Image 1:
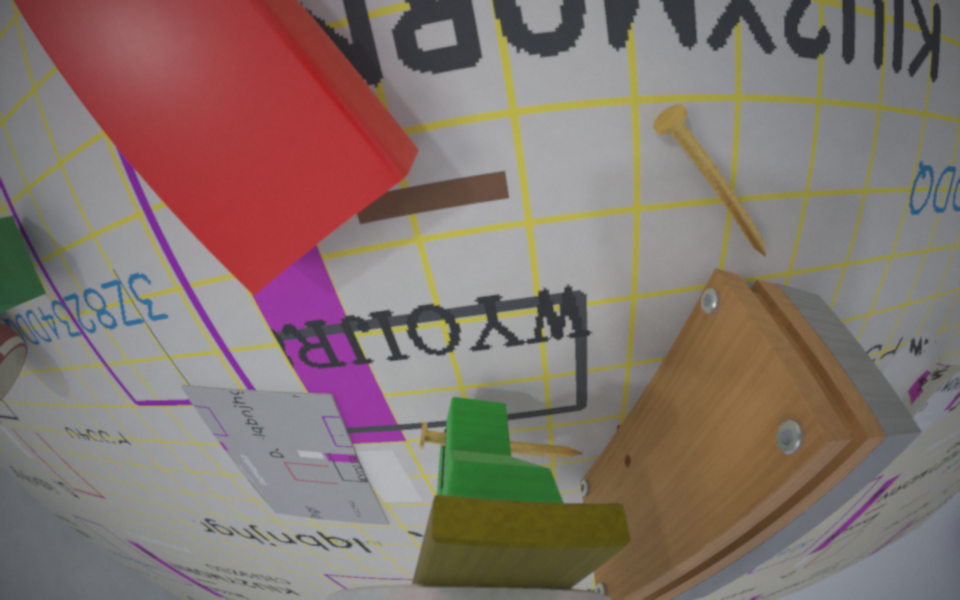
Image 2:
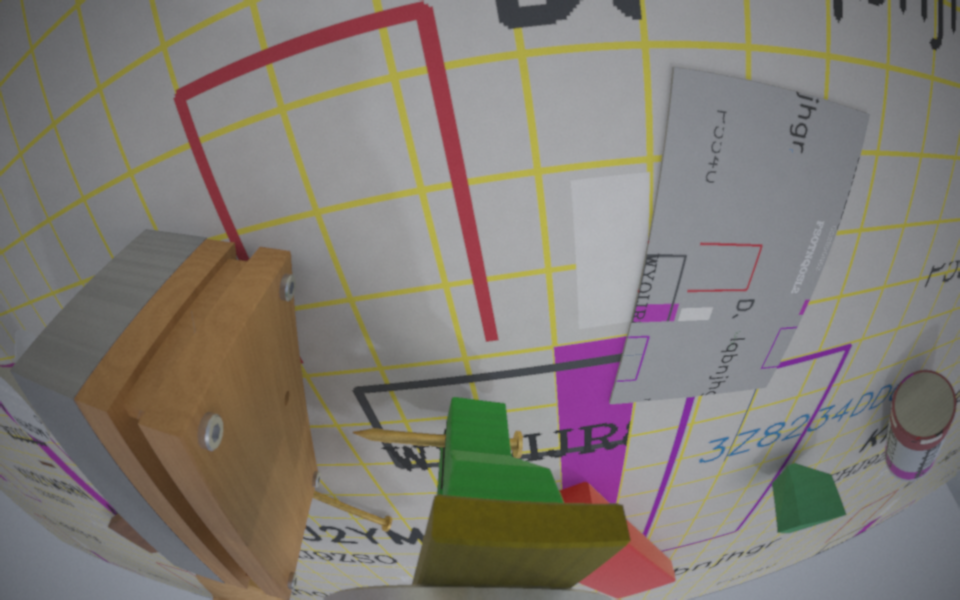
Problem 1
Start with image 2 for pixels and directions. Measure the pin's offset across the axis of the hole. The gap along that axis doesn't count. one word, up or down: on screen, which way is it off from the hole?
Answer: down
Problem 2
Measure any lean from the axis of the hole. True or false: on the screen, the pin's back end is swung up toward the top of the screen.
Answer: True
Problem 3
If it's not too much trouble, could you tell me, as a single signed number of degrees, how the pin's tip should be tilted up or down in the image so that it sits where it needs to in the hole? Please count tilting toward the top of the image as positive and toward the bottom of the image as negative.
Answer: +3°
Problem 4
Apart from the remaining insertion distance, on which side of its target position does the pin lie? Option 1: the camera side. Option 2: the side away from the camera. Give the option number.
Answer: 2
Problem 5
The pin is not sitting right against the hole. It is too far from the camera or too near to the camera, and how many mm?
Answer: Too far from the camera, by 4 mm.
